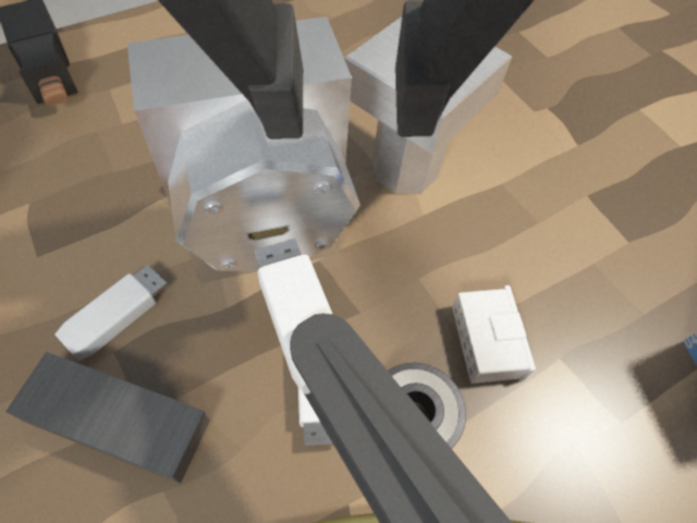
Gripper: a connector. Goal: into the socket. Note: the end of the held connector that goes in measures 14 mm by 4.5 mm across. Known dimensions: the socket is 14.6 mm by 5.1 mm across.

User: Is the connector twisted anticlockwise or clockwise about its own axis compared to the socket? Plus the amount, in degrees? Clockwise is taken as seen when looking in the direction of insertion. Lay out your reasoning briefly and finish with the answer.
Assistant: Across its tip, its midline runs from (254,252) to (295,241)
Matched to the socket, that would run from (254,252) to (295,241)
So it's rolled about 0°
Answer: 0 degrees
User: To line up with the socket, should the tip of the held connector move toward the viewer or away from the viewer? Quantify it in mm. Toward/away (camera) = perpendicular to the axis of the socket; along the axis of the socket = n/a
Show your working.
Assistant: Tip at (275,247), socket at (268,233)
Gap along the axis ≈ 10.0 mm
Pushed straight in, it lands at (269,223)
Its miss has a component of 10.1 px toward the viewer
Scale that way ≈ 1.63 px/mm
Offset = 10.1 / 1.63 = 6.2 mm
Answer: 6.2 mm away
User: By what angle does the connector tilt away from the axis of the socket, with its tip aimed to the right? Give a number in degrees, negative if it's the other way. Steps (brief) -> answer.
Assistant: Tip at (275,247)
20 mm back along its center line: (294,296)
If it were straight, that would be at (288,299)
The difference has a component of 6.4 px to the right
At about 3.18 px/mm, that's 6.4 / 3.18 = 2.0 mm
Its tail end leans asin(2.0 / 20) = 6° that way, so its tip points to the left
Answer: -6
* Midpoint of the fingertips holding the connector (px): (306,331)
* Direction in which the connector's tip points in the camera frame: [-0.36, -0.79, 0.49]
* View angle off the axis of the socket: 56 degrees
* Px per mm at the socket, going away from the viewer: 1.6
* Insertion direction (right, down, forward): [-0.26, -0.83, 0.49]
